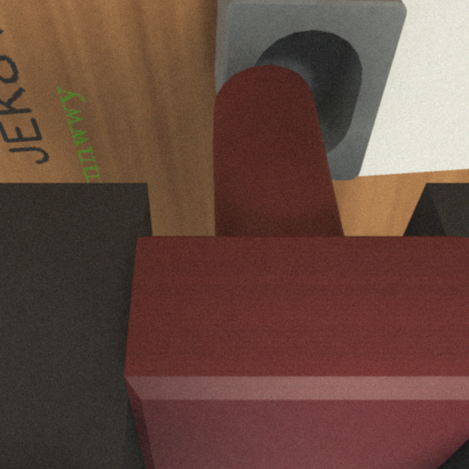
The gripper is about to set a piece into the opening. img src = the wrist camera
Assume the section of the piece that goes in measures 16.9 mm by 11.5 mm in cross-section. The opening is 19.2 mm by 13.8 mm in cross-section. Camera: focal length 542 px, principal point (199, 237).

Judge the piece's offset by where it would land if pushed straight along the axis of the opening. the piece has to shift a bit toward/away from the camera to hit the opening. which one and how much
away, 2 mm
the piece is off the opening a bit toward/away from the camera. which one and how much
toward, 2 mm
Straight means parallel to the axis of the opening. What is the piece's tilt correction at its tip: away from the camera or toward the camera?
The tip needs 4.1° away from the camera.
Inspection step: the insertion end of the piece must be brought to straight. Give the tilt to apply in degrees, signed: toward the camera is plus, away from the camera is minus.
-4.1°
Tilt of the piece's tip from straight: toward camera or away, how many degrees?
Toward, 4.1°
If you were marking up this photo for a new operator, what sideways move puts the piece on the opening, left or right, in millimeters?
Right, 5 mm
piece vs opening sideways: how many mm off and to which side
5 mm, left
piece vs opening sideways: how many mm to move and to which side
5 mm, right
